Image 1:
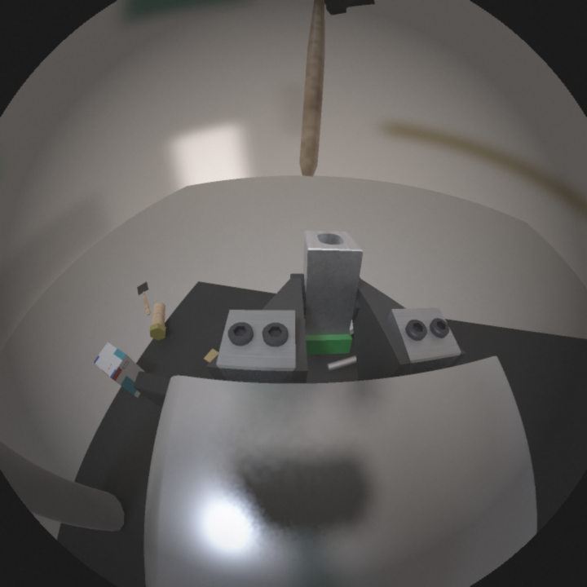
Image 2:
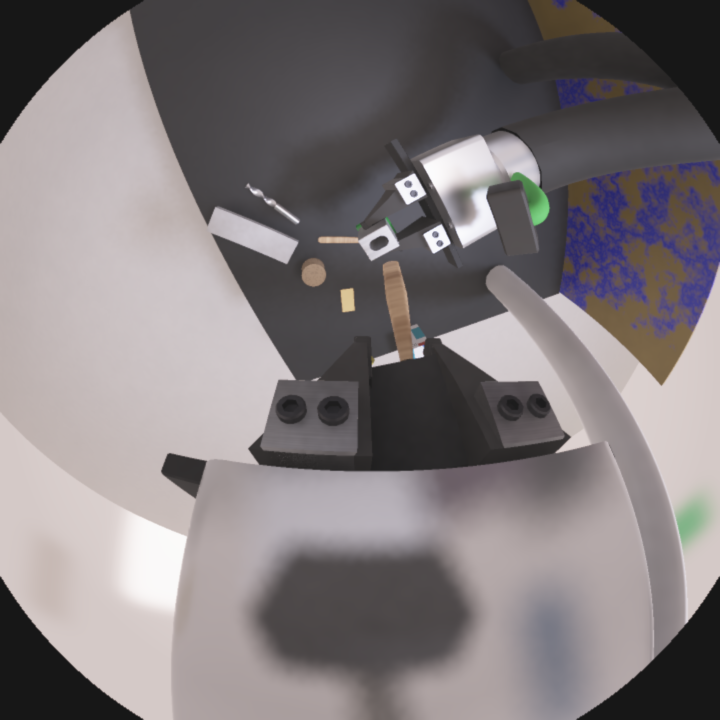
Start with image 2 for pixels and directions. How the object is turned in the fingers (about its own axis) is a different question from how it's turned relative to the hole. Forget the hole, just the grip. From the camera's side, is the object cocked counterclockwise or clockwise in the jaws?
counterclockwise

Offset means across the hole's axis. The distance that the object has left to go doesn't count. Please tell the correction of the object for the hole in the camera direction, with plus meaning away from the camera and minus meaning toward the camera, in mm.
-8 mm

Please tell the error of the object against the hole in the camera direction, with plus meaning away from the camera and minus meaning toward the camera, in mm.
+8 mm

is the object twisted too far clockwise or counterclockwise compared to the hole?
clockwise

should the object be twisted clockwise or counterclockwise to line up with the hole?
counterclockwise

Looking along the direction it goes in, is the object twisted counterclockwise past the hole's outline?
No.

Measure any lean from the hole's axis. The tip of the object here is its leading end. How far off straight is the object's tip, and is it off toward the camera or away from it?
3.2°, away from the camera

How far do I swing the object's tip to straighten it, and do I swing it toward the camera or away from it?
3.2°, toward the camera

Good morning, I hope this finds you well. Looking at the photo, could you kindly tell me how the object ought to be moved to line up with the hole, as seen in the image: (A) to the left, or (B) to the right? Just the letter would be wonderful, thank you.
A
